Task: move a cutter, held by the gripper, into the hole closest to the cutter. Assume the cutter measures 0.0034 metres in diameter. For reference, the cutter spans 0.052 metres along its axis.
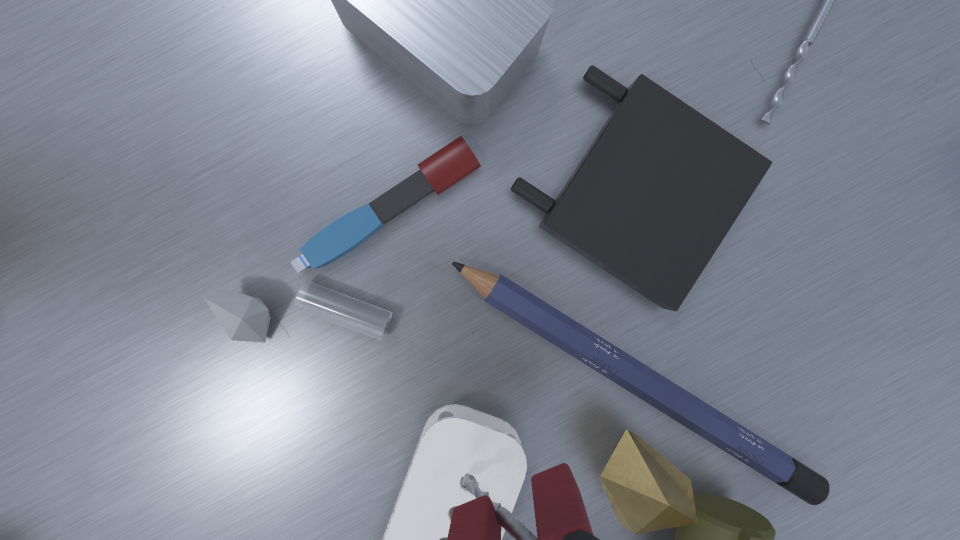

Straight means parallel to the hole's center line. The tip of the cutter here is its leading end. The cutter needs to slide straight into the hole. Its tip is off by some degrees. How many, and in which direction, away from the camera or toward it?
6 degrees, away from the camera.
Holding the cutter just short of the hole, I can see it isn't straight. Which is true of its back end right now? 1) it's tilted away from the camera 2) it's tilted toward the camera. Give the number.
2
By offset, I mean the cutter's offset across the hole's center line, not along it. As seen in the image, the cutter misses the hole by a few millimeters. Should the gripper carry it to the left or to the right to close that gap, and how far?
To the right, 0.9 mm
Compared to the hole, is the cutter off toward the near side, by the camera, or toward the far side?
Toward the near side, 2.8 mm.
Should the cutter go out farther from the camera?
Yes
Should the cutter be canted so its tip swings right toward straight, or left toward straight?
Right
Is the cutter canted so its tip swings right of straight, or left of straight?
Left
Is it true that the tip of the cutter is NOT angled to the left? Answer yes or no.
no
